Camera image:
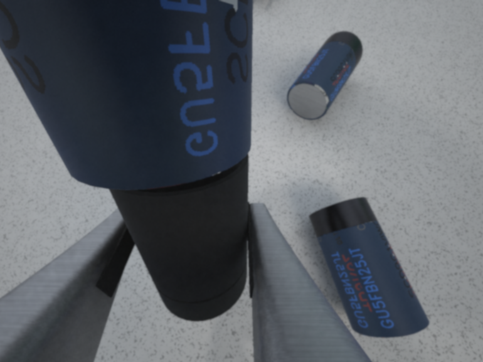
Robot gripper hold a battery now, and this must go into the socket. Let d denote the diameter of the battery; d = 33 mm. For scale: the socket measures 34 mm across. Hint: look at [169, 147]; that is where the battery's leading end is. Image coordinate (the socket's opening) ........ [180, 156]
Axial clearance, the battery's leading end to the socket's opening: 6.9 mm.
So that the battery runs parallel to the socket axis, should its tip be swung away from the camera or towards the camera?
away

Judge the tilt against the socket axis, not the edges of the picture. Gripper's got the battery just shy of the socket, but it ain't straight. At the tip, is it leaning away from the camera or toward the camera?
Toward

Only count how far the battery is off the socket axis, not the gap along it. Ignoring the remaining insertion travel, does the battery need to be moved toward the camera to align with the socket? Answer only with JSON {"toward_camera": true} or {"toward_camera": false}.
{"toward_camera": false}

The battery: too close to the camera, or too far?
Too close
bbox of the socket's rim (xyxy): [109, 135, 243, 192]
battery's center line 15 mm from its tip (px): [149, 57]
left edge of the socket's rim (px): [110, 166]
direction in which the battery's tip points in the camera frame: [0.02, 0.84, 0.54]
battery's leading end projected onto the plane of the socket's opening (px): [176, 177]
